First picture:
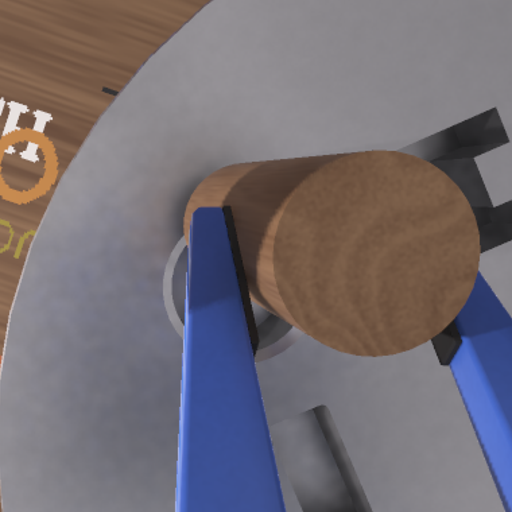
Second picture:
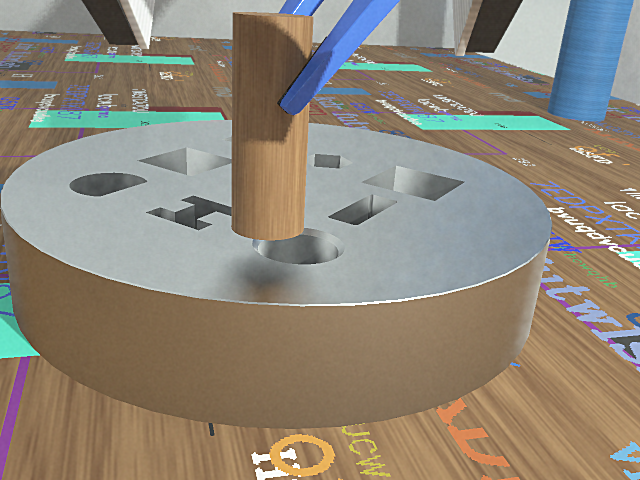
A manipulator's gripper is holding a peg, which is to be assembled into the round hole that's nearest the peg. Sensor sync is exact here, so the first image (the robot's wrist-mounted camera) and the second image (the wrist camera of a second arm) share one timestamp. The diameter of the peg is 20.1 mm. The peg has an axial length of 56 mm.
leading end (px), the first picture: (245, 224)
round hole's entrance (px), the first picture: (241, 287)
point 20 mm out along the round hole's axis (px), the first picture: (265, 303)
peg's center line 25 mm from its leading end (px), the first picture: (287, 234)
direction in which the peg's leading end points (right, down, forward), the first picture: [0.00, -0.10, 0.99]
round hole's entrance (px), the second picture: (298, 244)
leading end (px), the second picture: (267, 227)
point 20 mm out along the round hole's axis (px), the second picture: (302, 179)
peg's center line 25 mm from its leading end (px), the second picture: (270, 138)
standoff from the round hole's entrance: 7.7 mm
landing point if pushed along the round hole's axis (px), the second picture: (266, 252)
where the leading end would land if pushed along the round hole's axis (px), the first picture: (236, 222)
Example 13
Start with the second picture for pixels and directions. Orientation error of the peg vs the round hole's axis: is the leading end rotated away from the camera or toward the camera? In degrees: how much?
toward, 2°
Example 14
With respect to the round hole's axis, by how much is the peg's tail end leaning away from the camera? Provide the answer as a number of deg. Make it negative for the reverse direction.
2
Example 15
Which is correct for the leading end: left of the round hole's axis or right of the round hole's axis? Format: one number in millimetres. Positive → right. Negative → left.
-9.0
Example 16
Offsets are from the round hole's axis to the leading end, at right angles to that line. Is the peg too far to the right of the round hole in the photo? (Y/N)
N
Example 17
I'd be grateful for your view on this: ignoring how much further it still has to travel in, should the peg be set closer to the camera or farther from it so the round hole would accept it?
farther
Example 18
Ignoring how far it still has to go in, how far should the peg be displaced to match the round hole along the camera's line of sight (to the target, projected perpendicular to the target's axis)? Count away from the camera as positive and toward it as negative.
+6.8 mm
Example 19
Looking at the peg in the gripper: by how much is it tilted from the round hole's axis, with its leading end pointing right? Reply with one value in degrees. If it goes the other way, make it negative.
1
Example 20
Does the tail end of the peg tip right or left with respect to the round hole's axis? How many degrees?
left, 1°
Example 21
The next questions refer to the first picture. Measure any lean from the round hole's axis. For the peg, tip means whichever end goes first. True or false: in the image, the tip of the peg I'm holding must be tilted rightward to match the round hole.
True
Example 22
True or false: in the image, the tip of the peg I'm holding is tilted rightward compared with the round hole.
False
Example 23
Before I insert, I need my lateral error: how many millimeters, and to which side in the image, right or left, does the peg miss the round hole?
1.0 mm, left
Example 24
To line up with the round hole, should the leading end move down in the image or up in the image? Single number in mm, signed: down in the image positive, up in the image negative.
11.2
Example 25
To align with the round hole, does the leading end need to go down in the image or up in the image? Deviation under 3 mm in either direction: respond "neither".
down
